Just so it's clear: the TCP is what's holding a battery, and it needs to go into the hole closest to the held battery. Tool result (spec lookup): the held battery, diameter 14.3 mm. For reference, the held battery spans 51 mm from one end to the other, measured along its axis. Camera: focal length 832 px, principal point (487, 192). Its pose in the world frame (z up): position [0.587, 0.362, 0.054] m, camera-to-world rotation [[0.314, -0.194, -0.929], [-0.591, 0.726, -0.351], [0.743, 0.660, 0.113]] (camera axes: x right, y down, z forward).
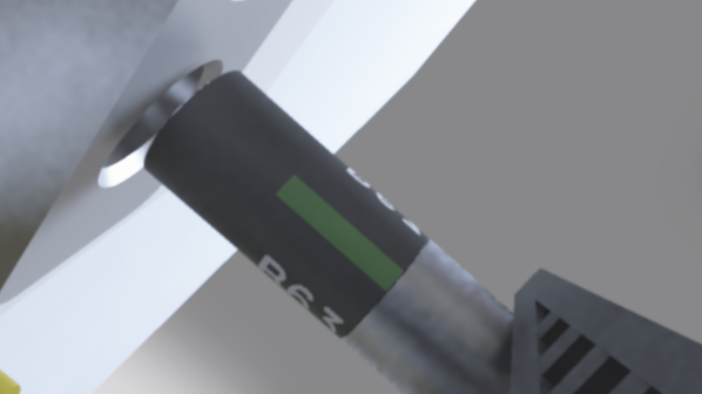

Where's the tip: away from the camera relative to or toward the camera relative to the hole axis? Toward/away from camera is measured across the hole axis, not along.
toward
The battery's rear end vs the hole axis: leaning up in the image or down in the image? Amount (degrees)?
1° down
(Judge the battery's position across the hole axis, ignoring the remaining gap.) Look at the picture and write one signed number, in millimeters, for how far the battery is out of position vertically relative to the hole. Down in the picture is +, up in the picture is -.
-2 mm
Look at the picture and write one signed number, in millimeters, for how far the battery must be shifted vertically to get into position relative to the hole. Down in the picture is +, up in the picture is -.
+2 mm
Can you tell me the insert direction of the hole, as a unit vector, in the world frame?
[0.00, 0.00, -1.00]
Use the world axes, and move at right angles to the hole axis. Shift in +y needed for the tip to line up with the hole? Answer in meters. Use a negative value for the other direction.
0.002
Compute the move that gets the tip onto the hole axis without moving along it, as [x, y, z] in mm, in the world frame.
[-2.8, 1.9, 0.0]
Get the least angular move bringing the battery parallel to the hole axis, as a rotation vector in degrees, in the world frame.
[1, -2, 0]
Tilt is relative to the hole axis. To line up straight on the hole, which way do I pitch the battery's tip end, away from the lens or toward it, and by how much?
Toward the lens, 2°
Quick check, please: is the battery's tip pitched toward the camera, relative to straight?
No
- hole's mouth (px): (163, 123)
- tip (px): (191, 118)
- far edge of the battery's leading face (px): (202, 128)
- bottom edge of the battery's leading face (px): (143, 167)
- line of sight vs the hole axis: 78°
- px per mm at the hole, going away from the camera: 2.1
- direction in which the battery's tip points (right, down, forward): [-0.74, -0.67, -0.07]
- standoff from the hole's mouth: 0.002 m
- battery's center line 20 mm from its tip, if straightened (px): (335, 241)
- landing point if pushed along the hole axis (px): (175, 104)
